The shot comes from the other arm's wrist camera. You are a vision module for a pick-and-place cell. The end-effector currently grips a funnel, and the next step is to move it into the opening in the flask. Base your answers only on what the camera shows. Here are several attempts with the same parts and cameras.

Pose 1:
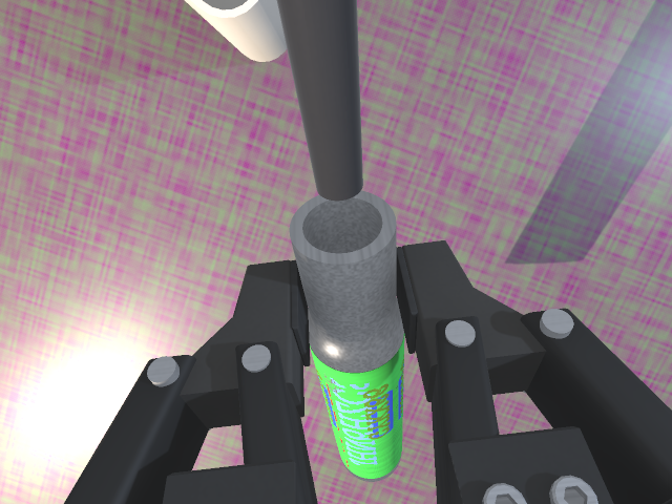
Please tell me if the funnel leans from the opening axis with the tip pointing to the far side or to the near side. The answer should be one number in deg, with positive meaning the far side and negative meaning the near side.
0.1
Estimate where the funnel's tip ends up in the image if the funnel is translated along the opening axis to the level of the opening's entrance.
x=343, y=218

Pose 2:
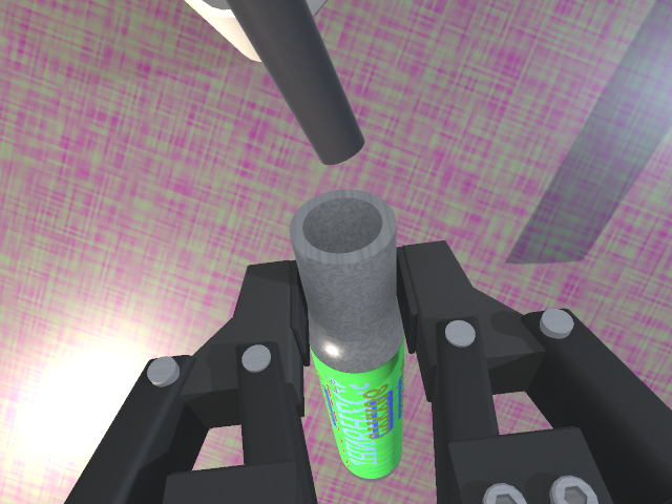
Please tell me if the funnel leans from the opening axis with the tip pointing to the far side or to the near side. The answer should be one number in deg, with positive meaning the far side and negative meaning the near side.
-7.0
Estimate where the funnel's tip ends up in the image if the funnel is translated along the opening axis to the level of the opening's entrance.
x=348, y=209

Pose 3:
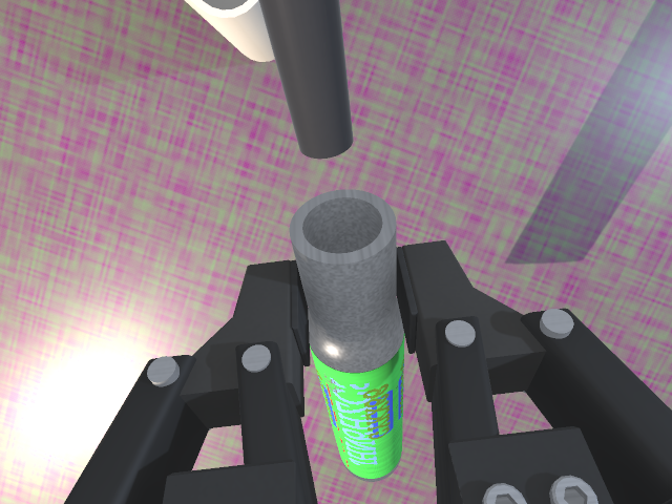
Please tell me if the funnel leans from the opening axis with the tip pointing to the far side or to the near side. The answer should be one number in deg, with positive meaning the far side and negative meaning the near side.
-1.1
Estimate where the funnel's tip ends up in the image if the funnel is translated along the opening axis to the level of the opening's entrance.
x=338, y=232

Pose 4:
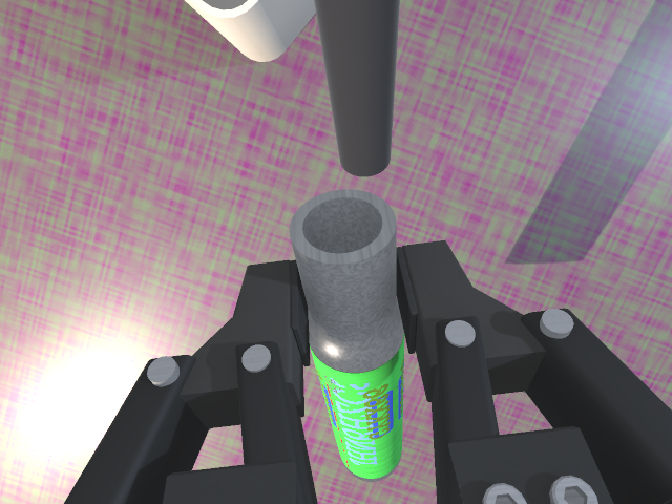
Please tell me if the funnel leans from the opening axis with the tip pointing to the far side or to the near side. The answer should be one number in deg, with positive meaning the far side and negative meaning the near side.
10.4
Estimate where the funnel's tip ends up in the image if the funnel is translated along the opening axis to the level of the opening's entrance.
x=369, y=219

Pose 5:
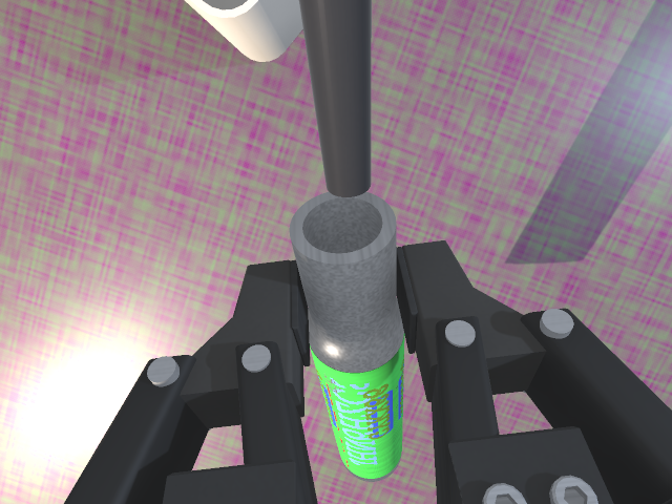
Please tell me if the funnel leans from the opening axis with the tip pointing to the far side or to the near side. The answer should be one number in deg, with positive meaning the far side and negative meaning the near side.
-5.5
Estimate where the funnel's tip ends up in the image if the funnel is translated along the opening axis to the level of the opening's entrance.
x=350, y=205

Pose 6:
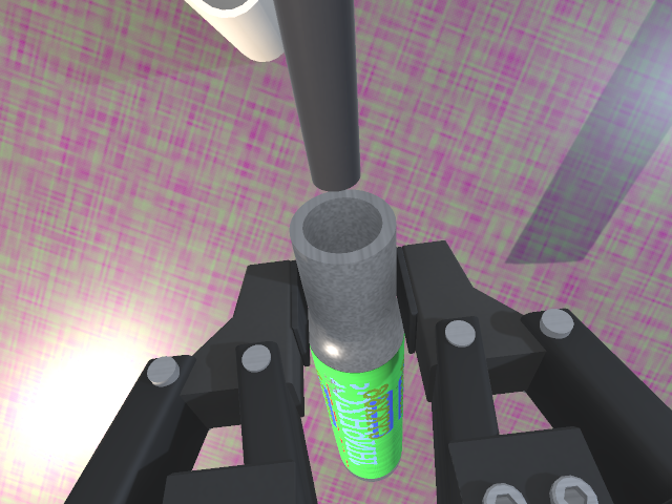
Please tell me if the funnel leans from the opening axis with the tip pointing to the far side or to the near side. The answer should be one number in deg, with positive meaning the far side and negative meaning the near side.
0.0
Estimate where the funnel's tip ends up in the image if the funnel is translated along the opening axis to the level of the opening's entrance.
x=342, y=223
